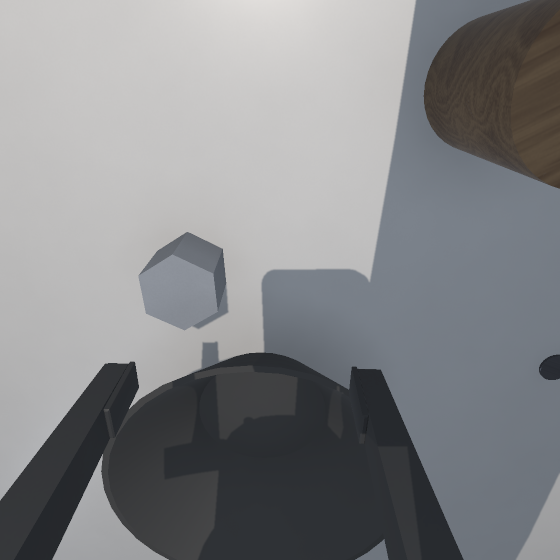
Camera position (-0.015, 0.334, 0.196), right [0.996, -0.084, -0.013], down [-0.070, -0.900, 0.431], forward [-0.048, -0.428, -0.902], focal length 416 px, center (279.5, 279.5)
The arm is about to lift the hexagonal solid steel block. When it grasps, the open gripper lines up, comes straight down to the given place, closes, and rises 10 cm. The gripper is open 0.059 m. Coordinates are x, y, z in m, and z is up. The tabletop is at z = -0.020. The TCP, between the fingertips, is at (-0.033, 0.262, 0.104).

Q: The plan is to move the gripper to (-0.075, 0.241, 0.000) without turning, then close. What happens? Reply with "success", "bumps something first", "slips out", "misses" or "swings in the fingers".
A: success
